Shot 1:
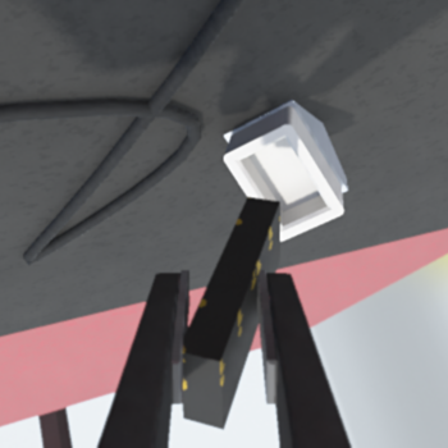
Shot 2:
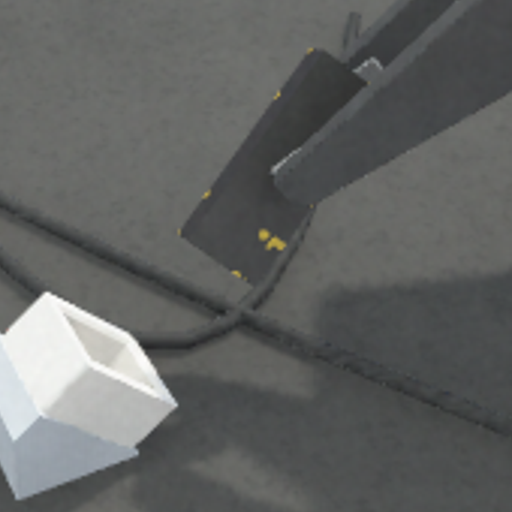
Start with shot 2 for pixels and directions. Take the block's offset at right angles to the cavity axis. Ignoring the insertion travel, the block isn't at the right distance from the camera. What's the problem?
It's too far from the camera.

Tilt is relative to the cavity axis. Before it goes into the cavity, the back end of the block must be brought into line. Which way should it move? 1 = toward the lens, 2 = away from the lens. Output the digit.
1

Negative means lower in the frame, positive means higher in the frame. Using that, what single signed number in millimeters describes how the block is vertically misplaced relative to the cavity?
-1.9 mm

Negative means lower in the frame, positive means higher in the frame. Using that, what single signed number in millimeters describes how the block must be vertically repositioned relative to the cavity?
+1.9 mm

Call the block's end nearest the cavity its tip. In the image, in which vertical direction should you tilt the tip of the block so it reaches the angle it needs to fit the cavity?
Up

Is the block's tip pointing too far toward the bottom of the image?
Yes
